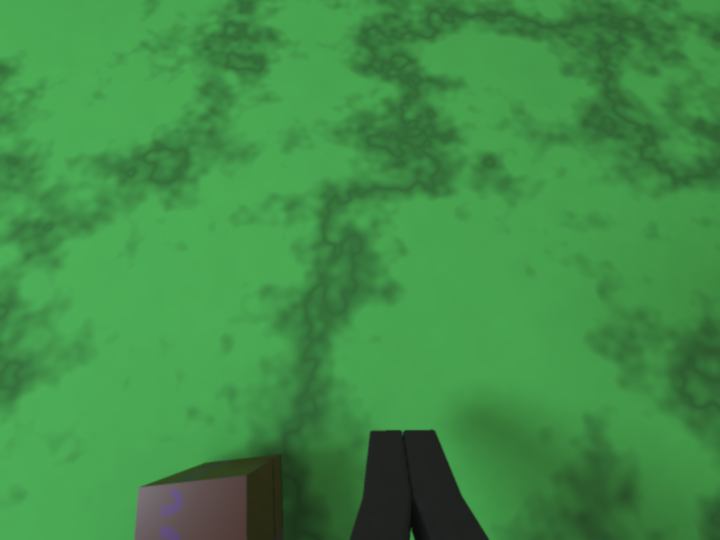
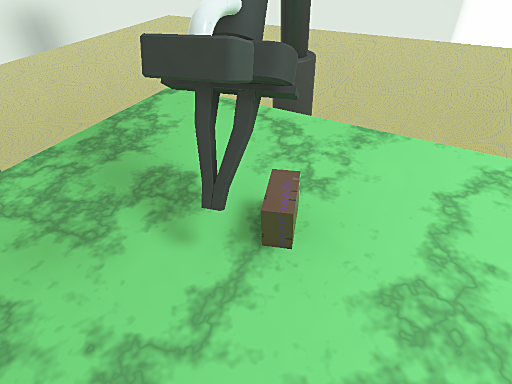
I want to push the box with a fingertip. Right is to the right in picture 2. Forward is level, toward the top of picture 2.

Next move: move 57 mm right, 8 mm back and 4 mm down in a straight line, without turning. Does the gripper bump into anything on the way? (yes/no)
yes
